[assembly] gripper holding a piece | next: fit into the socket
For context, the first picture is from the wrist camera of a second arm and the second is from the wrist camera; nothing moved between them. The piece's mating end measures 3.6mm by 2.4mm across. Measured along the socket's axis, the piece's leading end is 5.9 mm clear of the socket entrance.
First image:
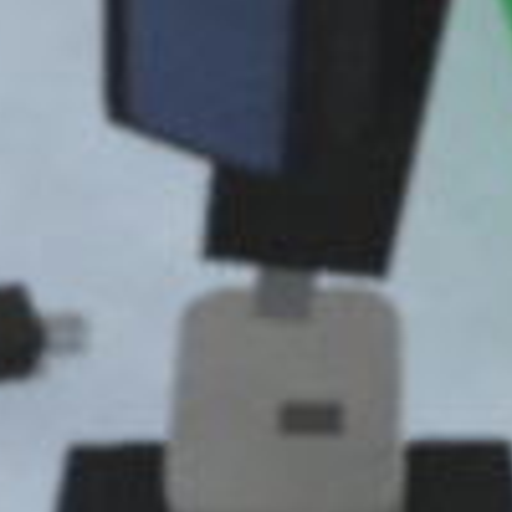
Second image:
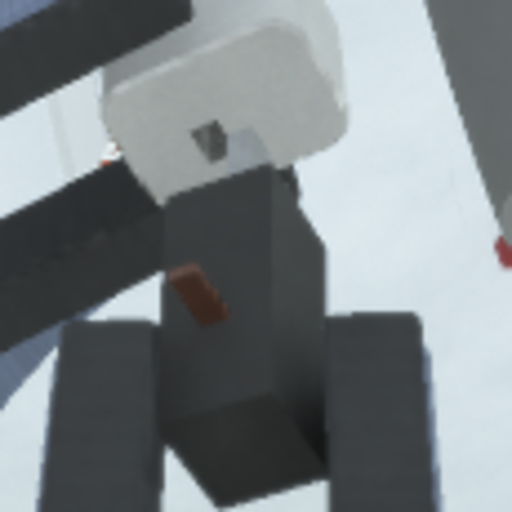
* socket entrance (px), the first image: [311, 418]
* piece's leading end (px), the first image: [281, 305]
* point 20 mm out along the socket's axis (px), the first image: [301, 192]
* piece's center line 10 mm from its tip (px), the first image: [298, 207]
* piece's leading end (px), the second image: [248, 143]
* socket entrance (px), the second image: [213, 142]
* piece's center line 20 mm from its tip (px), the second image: [246, 311]
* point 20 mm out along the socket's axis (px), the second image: [215, 270]
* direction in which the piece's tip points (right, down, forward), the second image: [-0.03, -0.65, 0.76]
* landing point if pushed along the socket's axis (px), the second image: [246, 108]
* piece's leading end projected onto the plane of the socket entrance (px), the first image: [284, 368]
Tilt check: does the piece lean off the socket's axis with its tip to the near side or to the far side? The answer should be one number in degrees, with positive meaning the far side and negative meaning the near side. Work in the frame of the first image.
+7
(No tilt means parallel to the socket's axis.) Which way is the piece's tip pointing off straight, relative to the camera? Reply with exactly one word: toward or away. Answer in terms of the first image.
away
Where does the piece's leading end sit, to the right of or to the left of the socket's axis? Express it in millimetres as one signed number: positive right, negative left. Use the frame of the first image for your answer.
-2
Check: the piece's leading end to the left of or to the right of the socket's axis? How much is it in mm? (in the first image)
2 mm left
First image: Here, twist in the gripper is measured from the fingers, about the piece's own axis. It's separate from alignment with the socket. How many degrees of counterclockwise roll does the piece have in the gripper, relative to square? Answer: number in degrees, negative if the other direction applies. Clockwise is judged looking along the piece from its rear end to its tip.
+23
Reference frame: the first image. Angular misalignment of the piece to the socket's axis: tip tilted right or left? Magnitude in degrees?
8° left
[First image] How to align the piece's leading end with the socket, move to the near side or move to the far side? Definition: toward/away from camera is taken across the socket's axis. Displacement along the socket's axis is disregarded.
near side
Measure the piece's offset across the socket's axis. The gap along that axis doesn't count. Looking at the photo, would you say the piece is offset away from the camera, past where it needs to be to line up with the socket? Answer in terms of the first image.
Yes
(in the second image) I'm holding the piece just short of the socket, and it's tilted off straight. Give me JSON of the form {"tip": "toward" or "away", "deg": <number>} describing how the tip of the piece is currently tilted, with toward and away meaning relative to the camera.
{"tip": "toward", "deg": 11}
